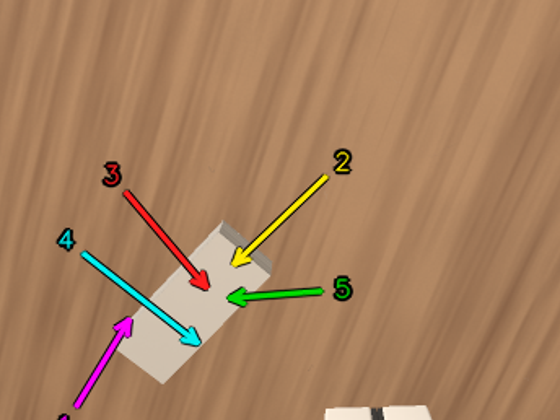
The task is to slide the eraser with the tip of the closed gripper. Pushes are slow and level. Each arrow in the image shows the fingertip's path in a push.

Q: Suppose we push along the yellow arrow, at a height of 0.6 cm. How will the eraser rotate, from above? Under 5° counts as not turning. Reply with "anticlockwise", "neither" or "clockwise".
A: neither
